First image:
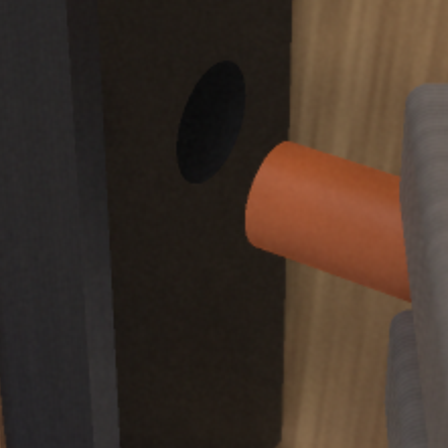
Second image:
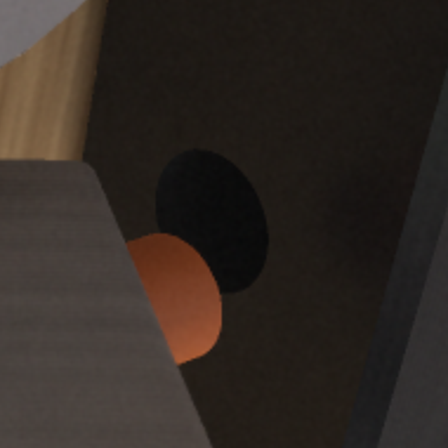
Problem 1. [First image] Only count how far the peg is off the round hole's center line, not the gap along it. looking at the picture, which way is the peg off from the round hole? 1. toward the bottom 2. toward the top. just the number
1
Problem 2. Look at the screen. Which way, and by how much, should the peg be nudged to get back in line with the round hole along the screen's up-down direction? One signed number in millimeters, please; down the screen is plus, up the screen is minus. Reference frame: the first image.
-4.3 mm
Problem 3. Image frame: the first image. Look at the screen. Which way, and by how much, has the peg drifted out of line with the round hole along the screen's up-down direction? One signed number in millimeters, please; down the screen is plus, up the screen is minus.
+4.3 mm
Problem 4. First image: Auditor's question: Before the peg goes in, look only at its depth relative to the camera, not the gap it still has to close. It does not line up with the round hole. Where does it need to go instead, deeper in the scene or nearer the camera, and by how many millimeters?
Deeper in the scene, 5.2 mm
